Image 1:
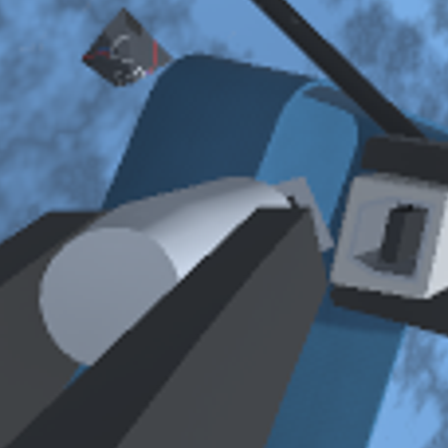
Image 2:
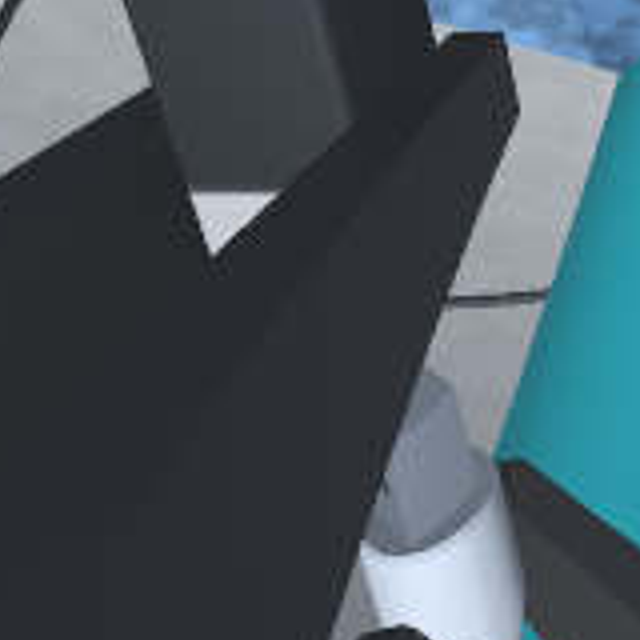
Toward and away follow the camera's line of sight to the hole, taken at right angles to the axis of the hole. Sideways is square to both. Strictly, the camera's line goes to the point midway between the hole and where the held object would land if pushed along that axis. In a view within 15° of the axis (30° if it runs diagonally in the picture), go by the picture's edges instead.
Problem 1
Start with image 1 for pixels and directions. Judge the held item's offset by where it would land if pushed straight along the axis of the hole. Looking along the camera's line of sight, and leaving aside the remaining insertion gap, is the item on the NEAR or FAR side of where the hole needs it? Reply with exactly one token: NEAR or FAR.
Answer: FAR
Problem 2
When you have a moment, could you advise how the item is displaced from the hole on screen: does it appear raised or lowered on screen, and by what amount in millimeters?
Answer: Raised, 4 mm
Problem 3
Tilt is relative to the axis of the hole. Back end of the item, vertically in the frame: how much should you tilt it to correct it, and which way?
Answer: 4.2°, up
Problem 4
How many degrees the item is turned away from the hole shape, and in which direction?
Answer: 34.8° counterclockwise
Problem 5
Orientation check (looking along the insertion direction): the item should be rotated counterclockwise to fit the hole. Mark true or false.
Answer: False
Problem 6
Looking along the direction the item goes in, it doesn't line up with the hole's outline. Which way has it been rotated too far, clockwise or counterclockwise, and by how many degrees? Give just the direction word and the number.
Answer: counterclockwise 34.8
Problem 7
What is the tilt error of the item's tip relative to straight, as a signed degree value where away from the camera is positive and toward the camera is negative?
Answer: +2.8°
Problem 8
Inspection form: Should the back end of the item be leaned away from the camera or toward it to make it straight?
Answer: The back end should be leaned 2.8° away from the camera.
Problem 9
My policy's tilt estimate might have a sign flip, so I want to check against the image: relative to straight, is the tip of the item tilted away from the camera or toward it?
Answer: The tip is tilted away from the camera.
